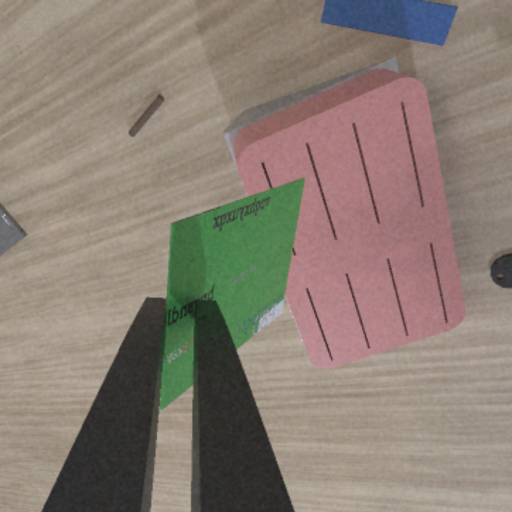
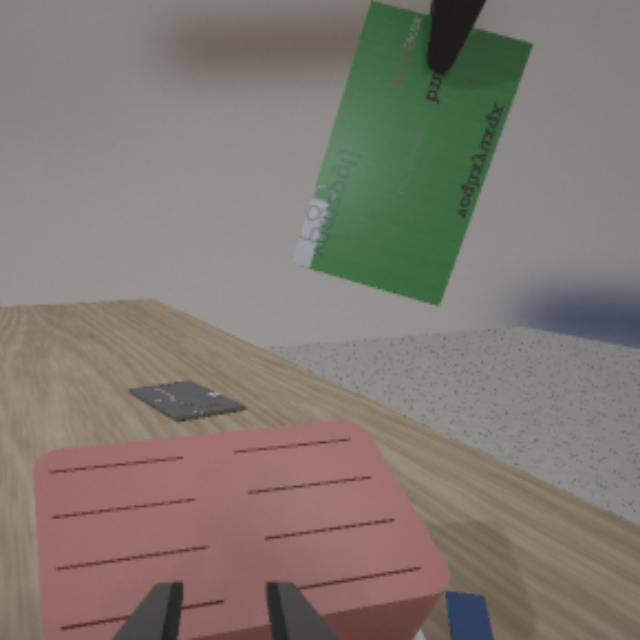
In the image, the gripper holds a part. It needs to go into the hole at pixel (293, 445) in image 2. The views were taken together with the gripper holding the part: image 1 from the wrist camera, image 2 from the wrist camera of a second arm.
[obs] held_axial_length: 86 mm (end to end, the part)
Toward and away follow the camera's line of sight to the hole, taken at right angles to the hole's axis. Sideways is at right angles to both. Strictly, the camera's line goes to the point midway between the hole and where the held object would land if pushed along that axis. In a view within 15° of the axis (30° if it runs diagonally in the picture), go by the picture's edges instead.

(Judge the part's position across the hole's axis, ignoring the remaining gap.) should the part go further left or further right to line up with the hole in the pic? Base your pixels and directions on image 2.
further left
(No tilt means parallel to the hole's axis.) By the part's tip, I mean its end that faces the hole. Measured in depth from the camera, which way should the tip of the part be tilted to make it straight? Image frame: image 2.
Away from the camera
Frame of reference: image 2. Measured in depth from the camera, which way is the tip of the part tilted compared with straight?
Toward the camera
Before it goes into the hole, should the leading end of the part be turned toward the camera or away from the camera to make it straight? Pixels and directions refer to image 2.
away
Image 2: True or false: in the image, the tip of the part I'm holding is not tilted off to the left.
False
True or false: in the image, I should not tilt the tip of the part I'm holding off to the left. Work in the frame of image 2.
True
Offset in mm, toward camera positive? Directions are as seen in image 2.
-7.9 mm
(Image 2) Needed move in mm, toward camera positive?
7.9 mm
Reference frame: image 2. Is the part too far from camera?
Yes
